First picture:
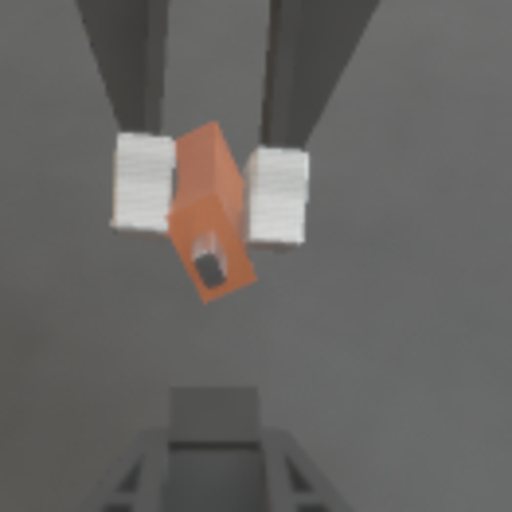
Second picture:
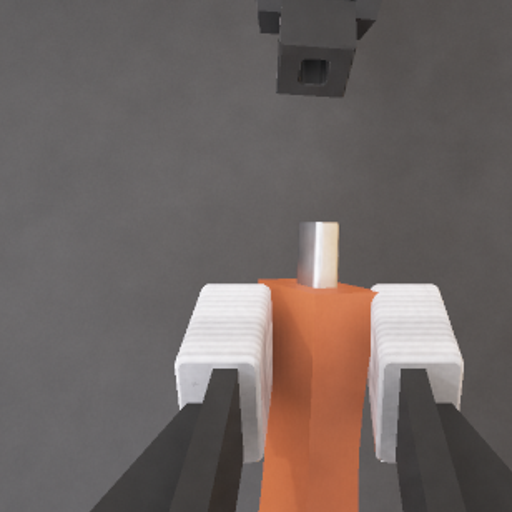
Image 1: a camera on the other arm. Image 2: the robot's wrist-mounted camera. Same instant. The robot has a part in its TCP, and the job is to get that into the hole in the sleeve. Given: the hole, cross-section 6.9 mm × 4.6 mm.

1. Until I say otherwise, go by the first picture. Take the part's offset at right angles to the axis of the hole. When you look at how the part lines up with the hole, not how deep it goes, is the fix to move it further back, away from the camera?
Yes

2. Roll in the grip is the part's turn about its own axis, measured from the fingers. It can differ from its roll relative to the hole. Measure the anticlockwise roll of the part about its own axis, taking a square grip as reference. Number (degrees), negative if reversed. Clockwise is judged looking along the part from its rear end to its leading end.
-31

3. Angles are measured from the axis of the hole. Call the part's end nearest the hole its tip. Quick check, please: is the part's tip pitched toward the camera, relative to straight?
Yes

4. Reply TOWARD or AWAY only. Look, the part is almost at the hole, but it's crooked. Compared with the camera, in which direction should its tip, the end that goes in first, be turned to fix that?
AWAY

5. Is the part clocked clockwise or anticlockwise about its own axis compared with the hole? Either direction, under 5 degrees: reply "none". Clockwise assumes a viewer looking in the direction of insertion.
Clockwise

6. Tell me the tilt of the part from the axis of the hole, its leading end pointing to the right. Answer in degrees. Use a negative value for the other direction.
0

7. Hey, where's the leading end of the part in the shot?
[209, 270]

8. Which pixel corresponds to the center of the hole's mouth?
[214, 414]

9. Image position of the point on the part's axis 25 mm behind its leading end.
[210, 216]

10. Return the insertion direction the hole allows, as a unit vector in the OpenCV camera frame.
[0.01, 0.84, -0.54]

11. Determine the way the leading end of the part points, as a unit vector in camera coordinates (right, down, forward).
[0.01, 0.59, -0.80]

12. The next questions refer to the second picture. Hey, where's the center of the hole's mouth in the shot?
[314, 73]

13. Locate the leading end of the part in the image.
[319, 222]

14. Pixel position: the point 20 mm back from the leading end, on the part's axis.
[313, 370]

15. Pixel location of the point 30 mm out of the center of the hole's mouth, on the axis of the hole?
[312, 247]

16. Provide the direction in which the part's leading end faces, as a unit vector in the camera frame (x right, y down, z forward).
[0.04, -0.99, 0.12]

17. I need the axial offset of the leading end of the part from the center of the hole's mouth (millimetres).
27.0 mm

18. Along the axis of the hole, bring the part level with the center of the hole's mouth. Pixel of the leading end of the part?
[319, 65]

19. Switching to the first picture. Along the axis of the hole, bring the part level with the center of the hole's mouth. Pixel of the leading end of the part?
[209, 406]

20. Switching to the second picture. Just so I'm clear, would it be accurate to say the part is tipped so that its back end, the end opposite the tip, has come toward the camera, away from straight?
No
